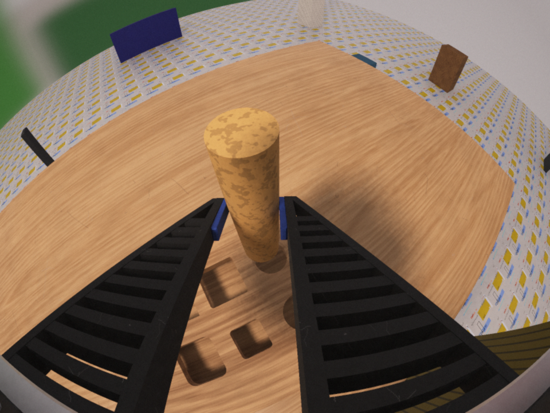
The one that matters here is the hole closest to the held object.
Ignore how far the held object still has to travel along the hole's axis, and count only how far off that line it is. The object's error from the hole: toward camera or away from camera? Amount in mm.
Toward camera, 4 mm.
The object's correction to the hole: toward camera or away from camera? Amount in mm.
Away from camera, 4 mm.
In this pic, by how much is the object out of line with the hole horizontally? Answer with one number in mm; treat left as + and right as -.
+4 mm
